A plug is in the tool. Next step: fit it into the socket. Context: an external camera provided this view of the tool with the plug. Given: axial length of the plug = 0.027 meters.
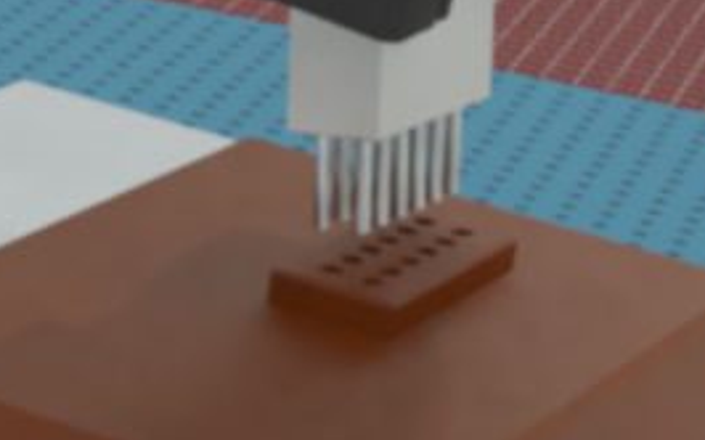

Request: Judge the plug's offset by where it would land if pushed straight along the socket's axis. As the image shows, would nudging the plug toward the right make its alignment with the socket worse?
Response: No

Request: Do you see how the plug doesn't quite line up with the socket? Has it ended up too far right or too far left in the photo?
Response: It's ended up too far left.

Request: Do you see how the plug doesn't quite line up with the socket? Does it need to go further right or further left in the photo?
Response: It needs to go further right.

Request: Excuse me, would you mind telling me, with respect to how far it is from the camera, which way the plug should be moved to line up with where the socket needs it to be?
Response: Nearer the camera

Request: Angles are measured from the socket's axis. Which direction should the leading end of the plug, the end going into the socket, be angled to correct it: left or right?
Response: left

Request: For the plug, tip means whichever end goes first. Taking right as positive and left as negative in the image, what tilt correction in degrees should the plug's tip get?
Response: -7°

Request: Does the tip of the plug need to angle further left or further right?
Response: Further left

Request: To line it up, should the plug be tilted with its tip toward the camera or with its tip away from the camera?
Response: Tilt it 5° with its tip away from the camera.
